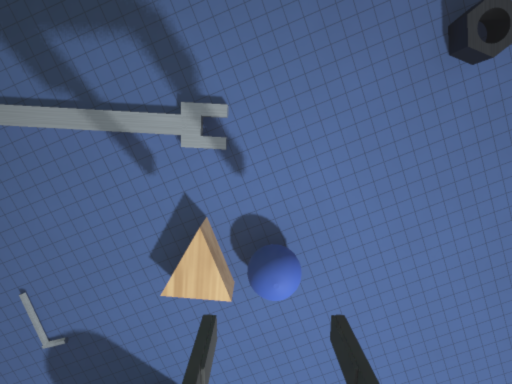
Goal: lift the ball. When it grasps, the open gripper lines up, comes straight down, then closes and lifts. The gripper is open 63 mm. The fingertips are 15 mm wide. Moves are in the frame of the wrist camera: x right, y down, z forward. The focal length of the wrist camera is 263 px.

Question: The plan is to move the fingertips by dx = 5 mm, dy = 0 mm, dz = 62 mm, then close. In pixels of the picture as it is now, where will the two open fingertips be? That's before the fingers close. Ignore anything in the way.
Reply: (235, 287) and (315, 287)

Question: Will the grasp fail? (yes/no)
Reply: yes

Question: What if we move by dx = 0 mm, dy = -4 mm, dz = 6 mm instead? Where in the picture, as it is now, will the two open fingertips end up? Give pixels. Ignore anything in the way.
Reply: (218, 314) and (327, 315)
